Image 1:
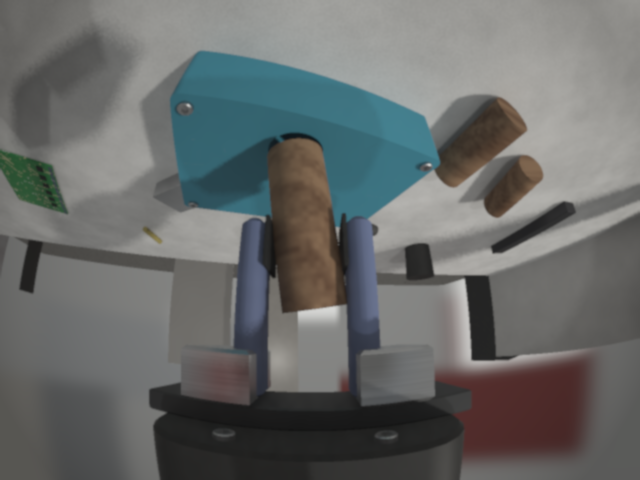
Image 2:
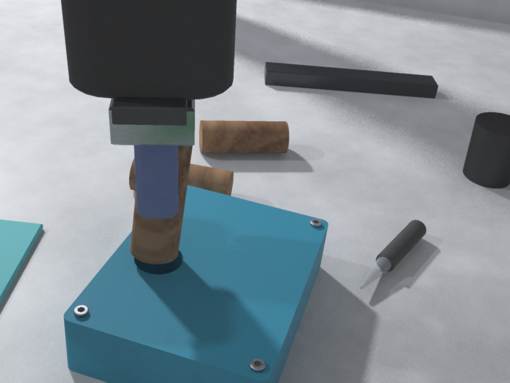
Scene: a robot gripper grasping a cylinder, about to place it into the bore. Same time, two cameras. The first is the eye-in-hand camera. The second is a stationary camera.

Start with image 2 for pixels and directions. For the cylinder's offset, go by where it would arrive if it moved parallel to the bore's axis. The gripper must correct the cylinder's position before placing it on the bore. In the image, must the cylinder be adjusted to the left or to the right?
To the right
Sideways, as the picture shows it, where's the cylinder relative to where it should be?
Too far left
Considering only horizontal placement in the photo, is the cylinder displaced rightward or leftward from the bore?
It's displaced leftward.
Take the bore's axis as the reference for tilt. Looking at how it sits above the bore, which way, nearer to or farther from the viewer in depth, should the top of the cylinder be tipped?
Toward the viewer
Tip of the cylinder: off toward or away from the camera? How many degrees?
Toward, 7.3°
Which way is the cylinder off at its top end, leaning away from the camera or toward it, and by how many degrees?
Away from the camera, 7.3°
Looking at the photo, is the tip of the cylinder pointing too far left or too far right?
It's pointing too far left.
